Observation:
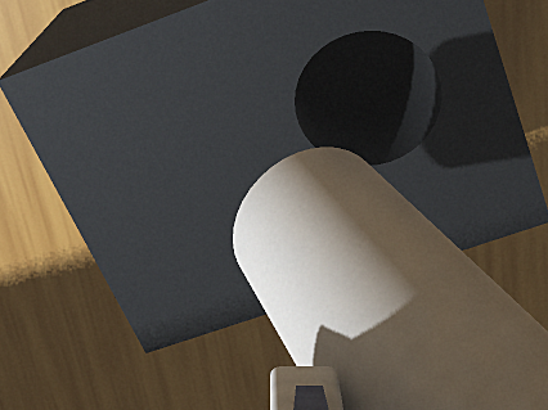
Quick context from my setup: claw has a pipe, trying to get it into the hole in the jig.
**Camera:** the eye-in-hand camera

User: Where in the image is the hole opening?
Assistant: x=368, y=100
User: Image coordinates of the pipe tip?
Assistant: x=310, y=221
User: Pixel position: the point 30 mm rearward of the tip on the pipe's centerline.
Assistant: x=429, y=371
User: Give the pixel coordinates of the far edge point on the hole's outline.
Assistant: x=381, y=163
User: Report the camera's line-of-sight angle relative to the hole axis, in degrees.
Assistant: 25 degrees
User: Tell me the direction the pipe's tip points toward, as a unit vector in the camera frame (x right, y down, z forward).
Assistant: [-0.36, -0.30, 0.88]
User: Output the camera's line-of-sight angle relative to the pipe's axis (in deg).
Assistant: 42 degrees
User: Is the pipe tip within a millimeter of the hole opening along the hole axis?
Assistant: no
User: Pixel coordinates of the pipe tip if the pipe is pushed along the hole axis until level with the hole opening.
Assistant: x=300, y=142
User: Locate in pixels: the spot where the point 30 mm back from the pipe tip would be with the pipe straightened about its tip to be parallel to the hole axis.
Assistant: x=330, y=383
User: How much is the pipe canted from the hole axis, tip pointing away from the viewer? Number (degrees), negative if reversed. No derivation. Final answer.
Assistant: -6
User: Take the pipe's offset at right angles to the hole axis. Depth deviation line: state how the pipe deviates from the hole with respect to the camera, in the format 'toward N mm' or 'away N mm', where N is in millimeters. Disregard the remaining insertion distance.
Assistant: away 5.1 mm
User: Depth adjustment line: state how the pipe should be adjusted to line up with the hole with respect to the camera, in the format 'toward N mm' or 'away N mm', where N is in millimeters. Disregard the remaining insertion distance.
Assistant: toward 5.1 mm
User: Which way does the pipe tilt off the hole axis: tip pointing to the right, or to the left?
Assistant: left
